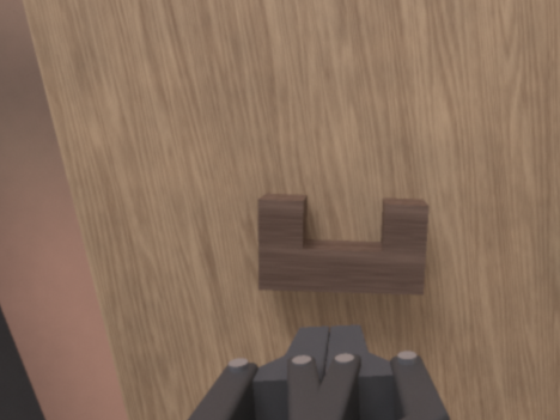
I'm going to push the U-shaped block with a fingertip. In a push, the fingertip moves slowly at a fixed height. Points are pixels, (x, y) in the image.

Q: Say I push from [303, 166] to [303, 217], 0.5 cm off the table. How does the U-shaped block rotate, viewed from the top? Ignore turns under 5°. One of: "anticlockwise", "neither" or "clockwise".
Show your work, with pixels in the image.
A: In the image, it goes mostly down.
The center of mass is at [343, 250].
The push's line passes left of the center of mass.
Pushing down, left of the center of mass, turns it counterclockwise.
Answer: anticlockwise
